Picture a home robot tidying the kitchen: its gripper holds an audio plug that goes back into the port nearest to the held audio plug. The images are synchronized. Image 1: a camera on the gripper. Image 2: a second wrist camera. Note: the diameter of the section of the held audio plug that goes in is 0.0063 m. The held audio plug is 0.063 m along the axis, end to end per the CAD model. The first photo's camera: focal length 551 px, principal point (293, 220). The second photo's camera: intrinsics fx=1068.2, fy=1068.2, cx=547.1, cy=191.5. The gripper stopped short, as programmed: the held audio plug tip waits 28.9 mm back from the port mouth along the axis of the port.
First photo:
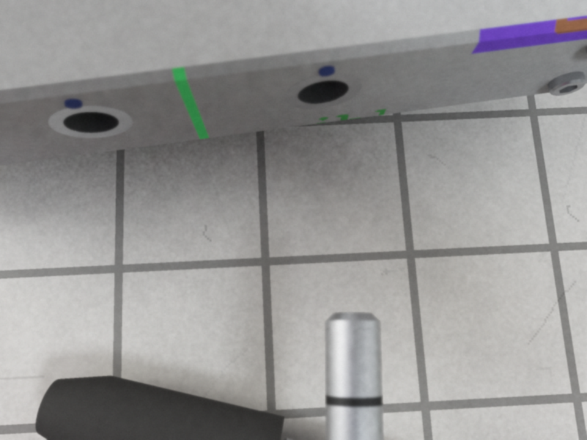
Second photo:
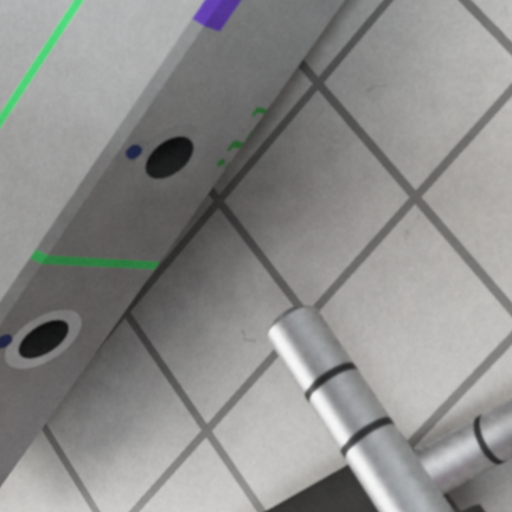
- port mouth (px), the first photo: (323, 92)
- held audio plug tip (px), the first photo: (352, 313)
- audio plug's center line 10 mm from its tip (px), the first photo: (353, 404)
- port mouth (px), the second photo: (169, 157)
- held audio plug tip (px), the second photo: (288, 317)
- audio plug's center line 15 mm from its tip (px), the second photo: (358, 423)
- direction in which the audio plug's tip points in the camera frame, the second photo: [-0.59, -0.73, 0.34]
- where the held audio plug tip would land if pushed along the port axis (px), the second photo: (147, 162)
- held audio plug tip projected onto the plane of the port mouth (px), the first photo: (314, 83)

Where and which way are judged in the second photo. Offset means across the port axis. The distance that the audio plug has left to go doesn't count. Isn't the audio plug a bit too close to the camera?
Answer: Yes

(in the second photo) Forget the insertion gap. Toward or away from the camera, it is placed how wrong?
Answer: Too much toward the camera

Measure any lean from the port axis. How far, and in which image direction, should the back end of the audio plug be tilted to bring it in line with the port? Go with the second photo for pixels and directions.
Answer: 8° to the right

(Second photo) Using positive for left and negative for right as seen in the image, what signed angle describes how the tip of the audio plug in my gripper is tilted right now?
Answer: -8°

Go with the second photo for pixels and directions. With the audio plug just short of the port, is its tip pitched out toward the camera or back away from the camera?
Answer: Out toward the camera

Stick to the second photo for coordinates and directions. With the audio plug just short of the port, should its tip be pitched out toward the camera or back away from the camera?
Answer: Back away from the camera

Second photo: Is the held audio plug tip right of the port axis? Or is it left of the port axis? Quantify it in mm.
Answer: 2 mm left

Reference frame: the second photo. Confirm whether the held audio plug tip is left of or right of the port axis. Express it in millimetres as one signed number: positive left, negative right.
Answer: 2
